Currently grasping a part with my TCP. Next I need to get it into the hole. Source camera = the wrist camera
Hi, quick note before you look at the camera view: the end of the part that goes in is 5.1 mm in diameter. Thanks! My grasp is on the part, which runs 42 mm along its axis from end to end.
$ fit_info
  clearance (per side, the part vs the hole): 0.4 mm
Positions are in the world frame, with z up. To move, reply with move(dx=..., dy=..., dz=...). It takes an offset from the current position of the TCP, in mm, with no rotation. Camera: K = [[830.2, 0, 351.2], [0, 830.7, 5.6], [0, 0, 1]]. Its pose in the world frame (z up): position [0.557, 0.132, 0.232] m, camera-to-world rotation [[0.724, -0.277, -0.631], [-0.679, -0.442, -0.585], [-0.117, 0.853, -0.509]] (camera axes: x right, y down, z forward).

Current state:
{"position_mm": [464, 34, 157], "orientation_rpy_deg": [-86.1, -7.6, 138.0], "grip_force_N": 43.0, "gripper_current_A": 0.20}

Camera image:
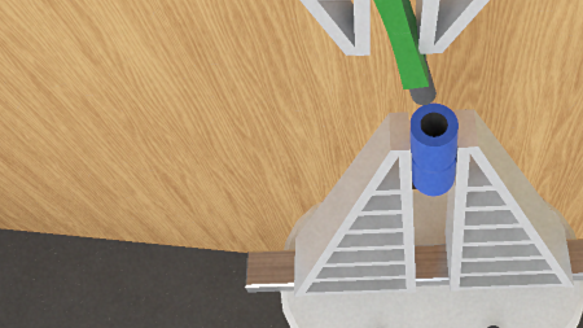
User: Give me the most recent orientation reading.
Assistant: [-86.1, -7.6, 138.0]
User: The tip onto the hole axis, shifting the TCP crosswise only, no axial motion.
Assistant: move(dx=2, dy=-1, dz=2)
